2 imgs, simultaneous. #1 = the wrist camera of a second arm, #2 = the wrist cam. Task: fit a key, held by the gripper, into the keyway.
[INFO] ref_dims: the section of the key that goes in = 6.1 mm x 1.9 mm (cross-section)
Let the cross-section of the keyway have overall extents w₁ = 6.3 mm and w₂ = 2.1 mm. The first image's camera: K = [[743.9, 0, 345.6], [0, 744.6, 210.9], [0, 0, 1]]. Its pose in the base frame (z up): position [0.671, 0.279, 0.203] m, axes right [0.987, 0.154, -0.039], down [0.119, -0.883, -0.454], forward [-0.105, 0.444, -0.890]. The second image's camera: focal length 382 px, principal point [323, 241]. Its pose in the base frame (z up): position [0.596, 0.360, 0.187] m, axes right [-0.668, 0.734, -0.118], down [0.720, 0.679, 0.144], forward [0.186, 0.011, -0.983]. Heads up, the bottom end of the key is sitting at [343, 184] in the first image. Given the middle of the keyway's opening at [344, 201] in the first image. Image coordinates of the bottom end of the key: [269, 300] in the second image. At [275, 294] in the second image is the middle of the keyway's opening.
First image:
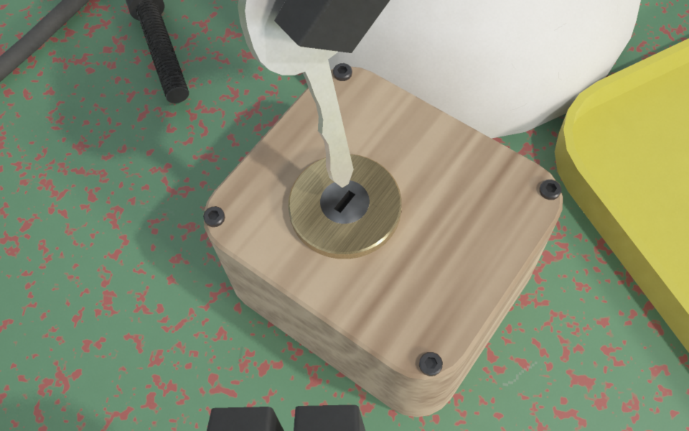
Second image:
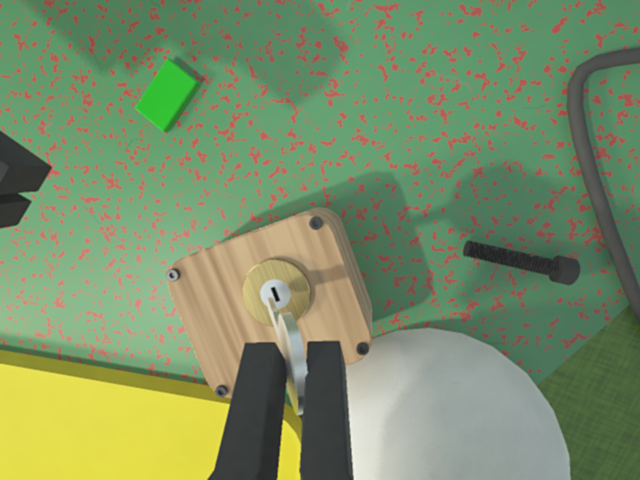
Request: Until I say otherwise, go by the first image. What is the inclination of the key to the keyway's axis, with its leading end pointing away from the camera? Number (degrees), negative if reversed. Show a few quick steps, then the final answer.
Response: Leading end at [343, 184]
30 mm back along its center line: [315, 73]
If it were straight, that would be at [336, 109]
The difference has a component of 44.8 px further from the camera
At about 4.05 px/mm, that's 44.8 / 4.05 = 11.1 mm
Its rear end leans asin(11.1 / 30) = 22° that way, so its leading end points nearer to the camera
Answer: -22

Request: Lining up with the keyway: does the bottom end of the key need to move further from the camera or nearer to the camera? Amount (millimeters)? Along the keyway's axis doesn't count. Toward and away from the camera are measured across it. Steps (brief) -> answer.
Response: The first image: leading end at [343, 184], keyway at [344, 201]
The second image: leading end at [269, 300], keyway at [275, 294]
Let g be the gap along the axis, d the offset away from the first image's camera, and s the offset to the right in the first image
s ≈ 0.0 mm
In the first image it looks 4.1 mm out along the axis: 0.47 g + 0.88 d = 4.1
In the second image it looks -0.1 mm across the axis (right is positive): 0.98 d + 0.2 s = -0.1
Solving: g = 8.9 mm, d = -0.1 mm
Answer: 0.1 mm further

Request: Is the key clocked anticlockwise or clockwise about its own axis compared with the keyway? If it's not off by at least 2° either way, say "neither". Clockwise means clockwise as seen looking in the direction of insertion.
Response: clockwise
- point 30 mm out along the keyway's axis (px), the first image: [338, 134]
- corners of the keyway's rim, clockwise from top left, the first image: [348, 190], [355, 194], [340, 213], [333, 208]
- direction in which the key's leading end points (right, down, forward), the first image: [0.19, 0.73, 0.65]
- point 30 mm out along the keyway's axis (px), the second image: [252, 320]
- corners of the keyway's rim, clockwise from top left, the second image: [270, 287], [274, 286], [280, 300], [275, 302]
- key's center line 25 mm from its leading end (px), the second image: [280, 329]
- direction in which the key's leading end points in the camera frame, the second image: [-0.27, -0.21, 0.94]
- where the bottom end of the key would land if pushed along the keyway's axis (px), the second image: [275, 294]
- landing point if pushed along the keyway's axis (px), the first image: [344, 201]

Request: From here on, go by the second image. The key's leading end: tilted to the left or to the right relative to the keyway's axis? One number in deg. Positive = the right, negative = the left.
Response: -22
